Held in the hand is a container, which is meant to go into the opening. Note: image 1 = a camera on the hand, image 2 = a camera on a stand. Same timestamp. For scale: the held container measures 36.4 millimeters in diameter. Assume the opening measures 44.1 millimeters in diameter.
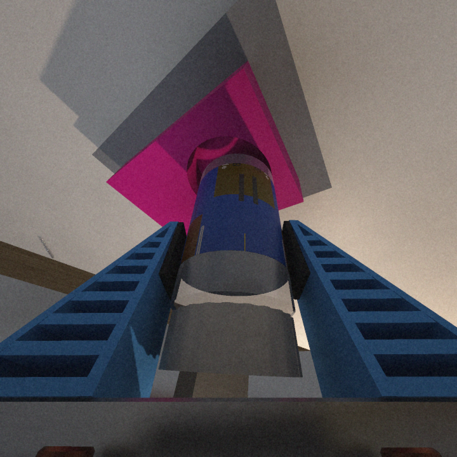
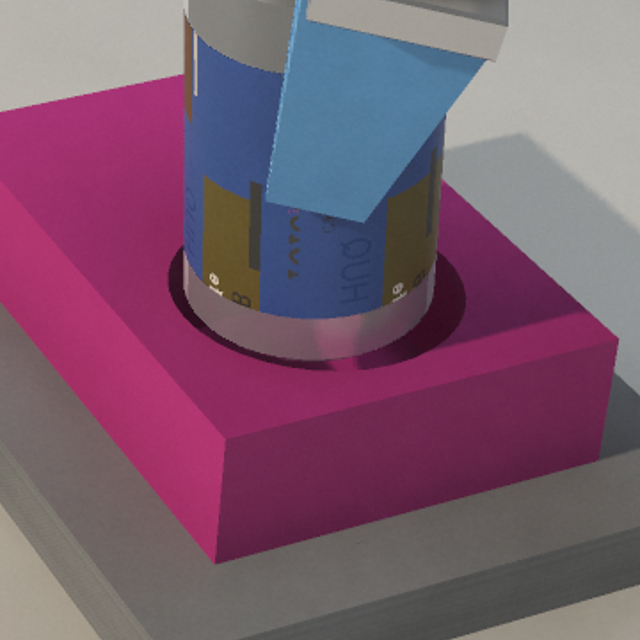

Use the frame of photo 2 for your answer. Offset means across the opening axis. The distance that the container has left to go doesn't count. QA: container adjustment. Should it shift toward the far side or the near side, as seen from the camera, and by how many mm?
Far side, 4.5 mm
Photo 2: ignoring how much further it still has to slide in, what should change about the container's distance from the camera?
make it farther
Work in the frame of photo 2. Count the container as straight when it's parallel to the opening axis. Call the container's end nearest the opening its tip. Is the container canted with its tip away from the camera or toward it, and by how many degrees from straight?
Tip away from the camera, 5°
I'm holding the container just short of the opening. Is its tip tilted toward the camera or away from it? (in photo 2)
Away from the camera.
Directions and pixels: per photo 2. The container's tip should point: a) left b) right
a
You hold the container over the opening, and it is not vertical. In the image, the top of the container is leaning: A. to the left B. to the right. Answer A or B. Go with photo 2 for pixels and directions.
A
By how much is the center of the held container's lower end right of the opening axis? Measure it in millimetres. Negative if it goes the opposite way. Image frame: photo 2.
-1.1
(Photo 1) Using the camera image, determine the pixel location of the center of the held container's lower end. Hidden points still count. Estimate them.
(236, 184)
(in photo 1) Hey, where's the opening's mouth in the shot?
(228, 180)
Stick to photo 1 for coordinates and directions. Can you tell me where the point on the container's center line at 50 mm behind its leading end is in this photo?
(233, 278)
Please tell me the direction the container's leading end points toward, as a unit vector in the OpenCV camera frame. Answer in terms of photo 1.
[0.04, -0.77, 0.63]
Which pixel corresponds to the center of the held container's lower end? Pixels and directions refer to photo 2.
(307, 291)
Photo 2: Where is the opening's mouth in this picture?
(316, 286)
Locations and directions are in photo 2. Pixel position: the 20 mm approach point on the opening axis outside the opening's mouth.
(328, 170)
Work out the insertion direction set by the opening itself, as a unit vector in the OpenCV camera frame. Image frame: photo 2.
[-0.01, 0.84, 0.55]
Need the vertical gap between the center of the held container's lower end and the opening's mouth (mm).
1.8 mm
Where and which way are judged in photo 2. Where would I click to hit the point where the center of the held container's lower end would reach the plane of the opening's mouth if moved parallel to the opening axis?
(306, 302)
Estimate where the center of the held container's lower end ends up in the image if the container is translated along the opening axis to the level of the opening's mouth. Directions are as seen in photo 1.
(237, 182)
